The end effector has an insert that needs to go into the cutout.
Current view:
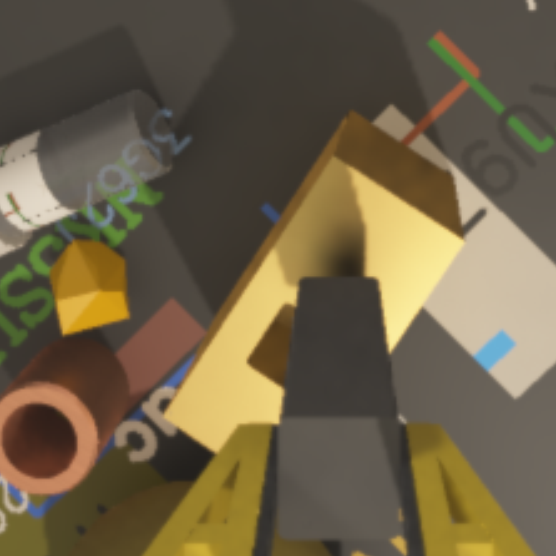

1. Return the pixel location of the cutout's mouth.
(297, 353)
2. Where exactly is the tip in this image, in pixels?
(339, 317)
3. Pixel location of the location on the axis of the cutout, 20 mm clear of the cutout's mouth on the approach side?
(282, 409)
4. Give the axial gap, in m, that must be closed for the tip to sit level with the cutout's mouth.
0.010 m
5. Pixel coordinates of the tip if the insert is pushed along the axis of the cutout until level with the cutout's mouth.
(343, 295)
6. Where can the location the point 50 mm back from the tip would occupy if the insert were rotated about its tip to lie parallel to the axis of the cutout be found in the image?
(304, 493)
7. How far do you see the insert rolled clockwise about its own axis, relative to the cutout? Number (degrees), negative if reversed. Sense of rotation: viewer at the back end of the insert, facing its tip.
-33
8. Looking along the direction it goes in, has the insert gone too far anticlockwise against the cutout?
Yes
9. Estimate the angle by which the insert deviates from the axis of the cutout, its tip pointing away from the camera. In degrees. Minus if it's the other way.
5
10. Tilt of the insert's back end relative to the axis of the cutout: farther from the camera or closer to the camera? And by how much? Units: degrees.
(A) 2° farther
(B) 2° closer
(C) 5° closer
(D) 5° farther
C
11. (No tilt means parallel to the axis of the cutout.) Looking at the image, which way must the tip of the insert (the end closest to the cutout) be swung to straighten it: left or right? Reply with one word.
right
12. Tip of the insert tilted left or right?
Left
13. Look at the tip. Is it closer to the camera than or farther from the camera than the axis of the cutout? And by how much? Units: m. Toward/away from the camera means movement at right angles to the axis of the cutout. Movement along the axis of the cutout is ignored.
closer, 0.014 m
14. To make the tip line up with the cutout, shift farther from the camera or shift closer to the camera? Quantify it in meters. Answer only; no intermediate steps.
farther, 0.014 m
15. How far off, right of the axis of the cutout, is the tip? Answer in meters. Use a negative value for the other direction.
0.006
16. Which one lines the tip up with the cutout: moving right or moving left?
left
